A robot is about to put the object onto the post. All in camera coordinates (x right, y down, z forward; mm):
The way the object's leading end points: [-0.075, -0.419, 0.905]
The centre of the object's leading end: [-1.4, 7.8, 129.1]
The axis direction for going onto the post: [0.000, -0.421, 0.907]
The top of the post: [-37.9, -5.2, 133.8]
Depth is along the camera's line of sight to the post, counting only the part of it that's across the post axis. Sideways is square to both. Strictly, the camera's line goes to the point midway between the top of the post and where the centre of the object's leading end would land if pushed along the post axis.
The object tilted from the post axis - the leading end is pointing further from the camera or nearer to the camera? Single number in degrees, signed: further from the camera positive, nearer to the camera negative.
1
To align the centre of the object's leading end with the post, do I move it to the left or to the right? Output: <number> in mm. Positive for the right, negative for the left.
-37.7
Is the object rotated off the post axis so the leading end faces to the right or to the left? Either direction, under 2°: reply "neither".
Left
